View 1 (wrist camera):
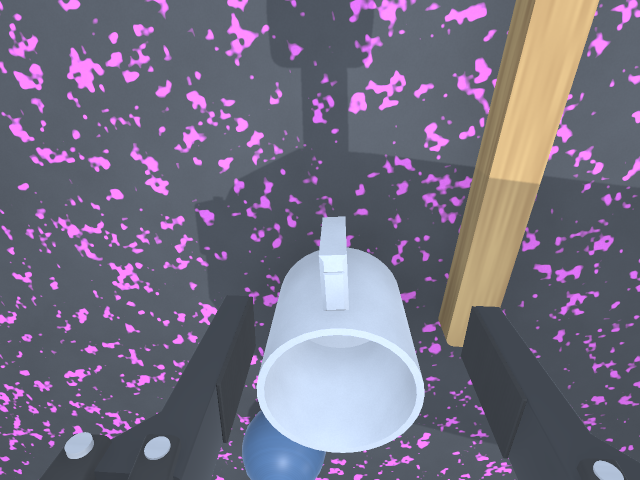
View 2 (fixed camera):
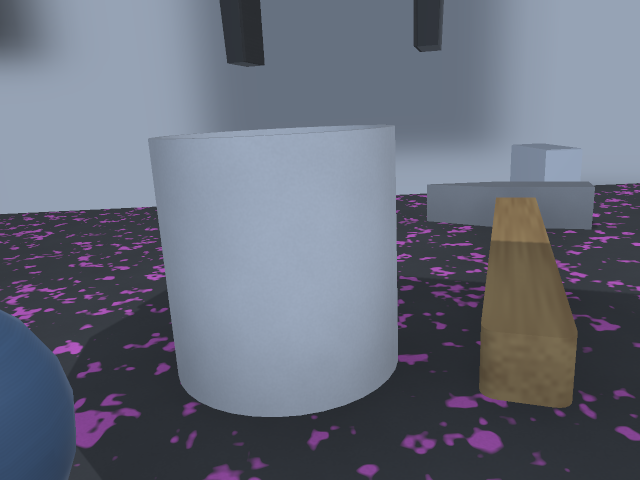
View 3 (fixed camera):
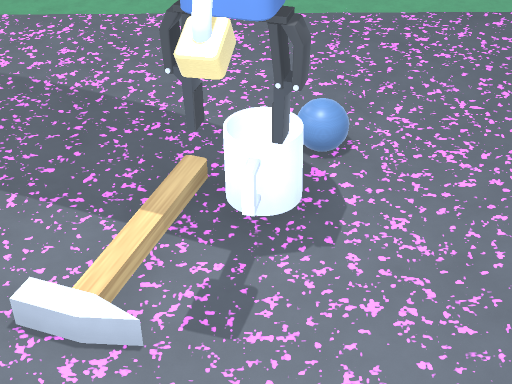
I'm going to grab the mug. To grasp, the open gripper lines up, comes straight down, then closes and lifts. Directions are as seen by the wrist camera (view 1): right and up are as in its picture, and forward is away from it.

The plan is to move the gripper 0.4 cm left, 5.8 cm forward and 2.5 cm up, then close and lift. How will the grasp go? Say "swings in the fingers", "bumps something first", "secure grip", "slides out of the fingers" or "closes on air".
secure grip

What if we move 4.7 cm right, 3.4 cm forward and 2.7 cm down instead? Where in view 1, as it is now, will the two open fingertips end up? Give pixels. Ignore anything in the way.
[379, 369] and [547, 377]

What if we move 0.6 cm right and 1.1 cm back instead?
[268, 330] and [500, 340]

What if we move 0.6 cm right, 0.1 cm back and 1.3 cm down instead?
[272, 363] and [485, 373]

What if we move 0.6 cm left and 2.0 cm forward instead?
[248, 311] and [430, 319]
